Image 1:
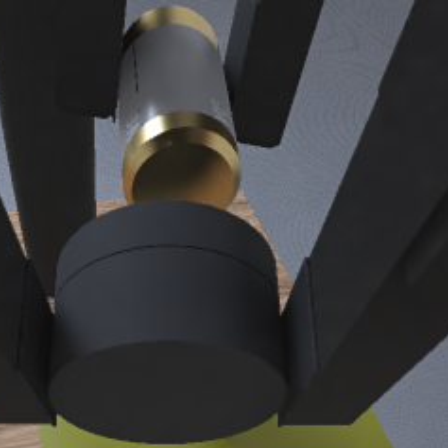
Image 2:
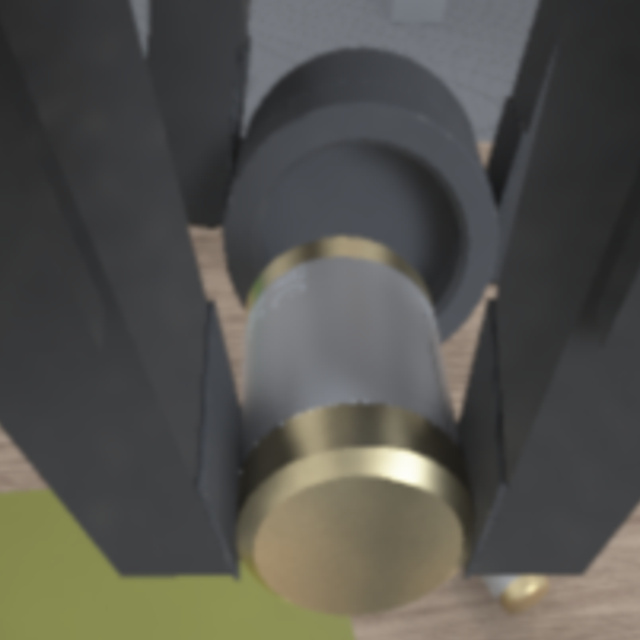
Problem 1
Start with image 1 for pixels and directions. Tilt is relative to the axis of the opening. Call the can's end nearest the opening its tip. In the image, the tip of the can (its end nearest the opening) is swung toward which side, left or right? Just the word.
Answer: right
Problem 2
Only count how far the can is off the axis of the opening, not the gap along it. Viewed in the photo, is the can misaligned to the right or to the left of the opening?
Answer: Right
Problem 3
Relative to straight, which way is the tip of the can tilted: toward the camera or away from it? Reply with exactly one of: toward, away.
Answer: toward
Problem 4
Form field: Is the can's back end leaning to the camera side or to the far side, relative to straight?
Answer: The back end leans 2° to the far side.
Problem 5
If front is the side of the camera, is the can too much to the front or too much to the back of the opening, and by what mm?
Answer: Too much to the front, 1 mm.
